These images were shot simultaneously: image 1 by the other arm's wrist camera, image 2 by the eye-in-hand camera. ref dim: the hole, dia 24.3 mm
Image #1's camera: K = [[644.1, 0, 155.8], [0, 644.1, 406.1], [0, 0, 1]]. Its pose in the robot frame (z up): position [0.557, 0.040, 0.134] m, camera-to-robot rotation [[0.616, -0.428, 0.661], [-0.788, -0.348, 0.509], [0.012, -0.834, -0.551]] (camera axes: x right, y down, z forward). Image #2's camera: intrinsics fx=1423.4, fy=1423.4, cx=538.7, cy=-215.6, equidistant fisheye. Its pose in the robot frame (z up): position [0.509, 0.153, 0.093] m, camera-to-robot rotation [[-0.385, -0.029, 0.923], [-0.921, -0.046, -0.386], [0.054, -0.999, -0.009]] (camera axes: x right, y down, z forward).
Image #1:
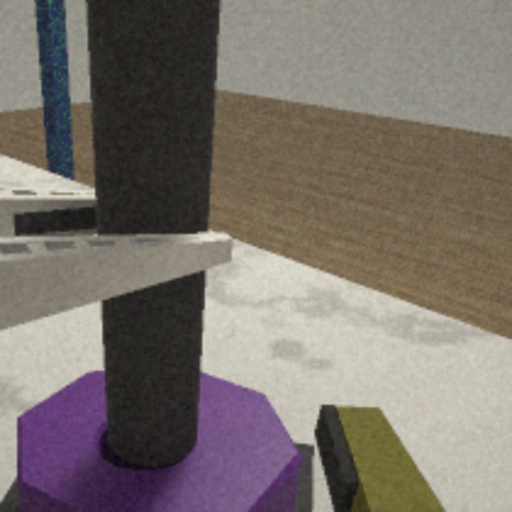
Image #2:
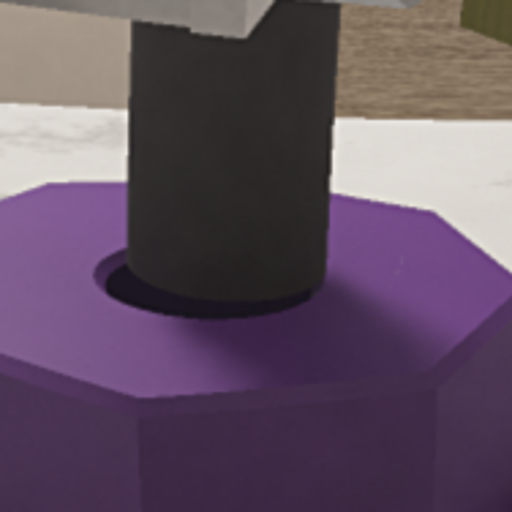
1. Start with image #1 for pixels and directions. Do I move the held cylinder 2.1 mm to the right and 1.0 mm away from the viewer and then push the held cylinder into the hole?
No. That move goes the wrong way. Shift the held cylinder 2.1 mm to the left and 1.0 mm away from the viewer. Then slide it straight in.
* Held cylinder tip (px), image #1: (152, 436)
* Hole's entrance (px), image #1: (144, 438)
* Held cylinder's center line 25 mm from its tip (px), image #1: (152, 354)
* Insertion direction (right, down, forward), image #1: [-0.01, 0.83, 0.55]
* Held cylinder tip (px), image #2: (226, 261)
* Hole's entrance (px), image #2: (208, 275)
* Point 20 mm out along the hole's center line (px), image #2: (209, 111)
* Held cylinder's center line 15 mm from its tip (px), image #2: (230, 140)
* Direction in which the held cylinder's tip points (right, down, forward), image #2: [-0.08, 1.00, 0.03]
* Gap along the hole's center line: 1.5 mm
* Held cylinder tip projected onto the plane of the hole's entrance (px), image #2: (226, 273)
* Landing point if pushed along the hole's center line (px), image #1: (152, 440)
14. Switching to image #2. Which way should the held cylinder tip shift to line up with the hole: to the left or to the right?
Left
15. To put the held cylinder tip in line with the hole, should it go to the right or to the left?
Left
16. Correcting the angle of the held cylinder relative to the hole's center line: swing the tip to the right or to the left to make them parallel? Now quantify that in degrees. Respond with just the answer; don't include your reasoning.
1 degree right
